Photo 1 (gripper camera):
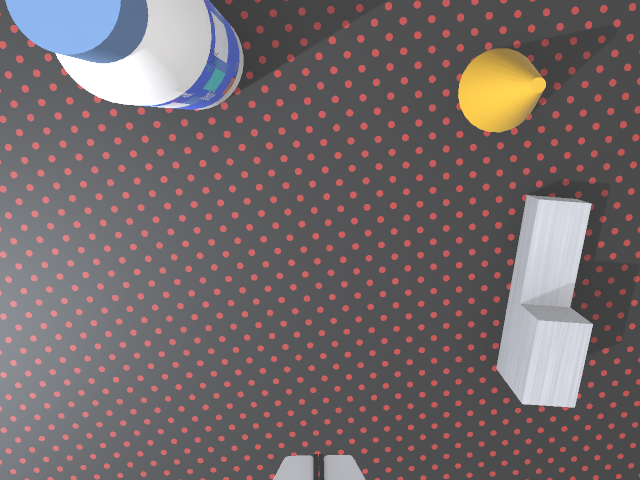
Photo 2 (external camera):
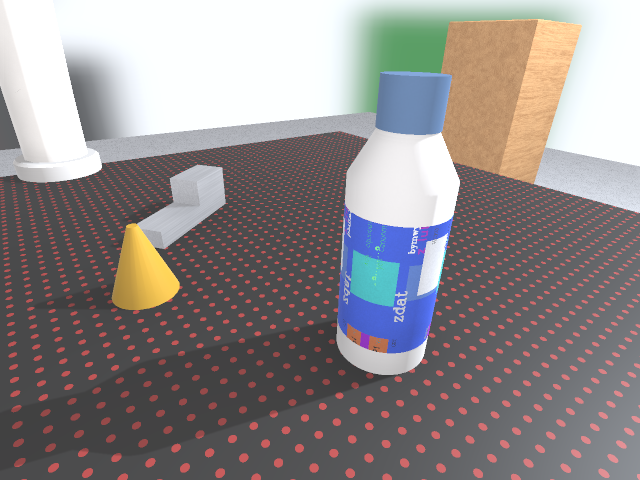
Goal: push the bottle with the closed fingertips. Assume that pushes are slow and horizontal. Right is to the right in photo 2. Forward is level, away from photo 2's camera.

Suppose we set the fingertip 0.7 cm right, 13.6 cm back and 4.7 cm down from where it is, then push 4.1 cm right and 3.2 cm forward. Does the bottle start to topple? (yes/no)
yes
